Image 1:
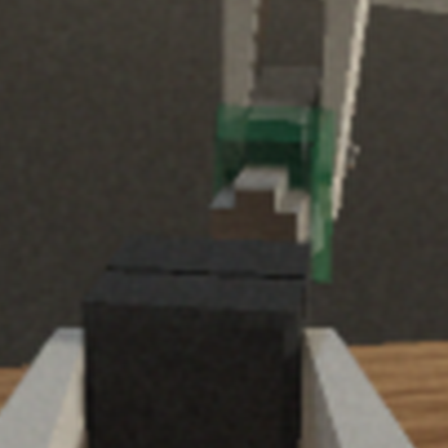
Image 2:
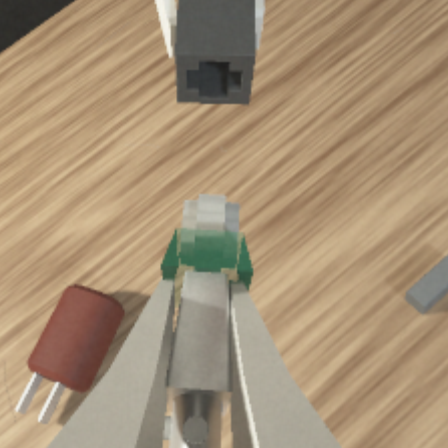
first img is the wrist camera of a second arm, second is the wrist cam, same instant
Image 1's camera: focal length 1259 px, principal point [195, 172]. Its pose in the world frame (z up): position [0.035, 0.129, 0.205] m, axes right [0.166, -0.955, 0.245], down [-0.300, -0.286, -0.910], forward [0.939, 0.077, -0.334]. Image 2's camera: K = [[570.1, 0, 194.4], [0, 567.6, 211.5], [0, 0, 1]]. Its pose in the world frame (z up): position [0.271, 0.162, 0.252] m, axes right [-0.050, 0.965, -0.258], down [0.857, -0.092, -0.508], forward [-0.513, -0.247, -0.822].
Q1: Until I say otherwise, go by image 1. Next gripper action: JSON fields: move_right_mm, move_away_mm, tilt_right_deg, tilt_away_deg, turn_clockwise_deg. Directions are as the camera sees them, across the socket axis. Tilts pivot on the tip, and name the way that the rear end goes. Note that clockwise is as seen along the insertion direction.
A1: {"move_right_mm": 0.0, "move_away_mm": 0.0, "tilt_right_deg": -2, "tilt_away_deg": 1, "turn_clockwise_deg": 0}
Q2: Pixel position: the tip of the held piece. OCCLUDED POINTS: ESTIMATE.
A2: [254, 230]
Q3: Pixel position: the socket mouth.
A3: [219, 325]
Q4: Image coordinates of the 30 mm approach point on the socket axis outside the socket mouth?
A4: [248, 247]
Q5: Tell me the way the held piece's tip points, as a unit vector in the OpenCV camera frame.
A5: [-0.19, 0.23, -0.95]
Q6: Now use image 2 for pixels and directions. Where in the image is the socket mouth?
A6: [214, 80]
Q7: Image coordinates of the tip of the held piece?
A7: [211, 207]
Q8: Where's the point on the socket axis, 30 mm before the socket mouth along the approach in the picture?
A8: [212, 177]
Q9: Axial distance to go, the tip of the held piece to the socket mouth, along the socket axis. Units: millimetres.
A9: 38.1 mm
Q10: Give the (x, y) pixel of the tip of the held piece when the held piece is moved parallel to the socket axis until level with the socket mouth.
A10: [214, 80]
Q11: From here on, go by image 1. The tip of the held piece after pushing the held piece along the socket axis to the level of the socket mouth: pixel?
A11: [219, 324]
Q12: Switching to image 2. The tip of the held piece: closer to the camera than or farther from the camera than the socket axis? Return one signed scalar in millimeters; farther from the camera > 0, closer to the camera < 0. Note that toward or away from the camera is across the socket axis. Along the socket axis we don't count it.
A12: 0.0
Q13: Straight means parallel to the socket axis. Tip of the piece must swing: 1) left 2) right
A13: 1
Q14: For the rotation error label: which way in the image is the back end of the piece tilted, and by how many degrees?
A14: Left, 2°
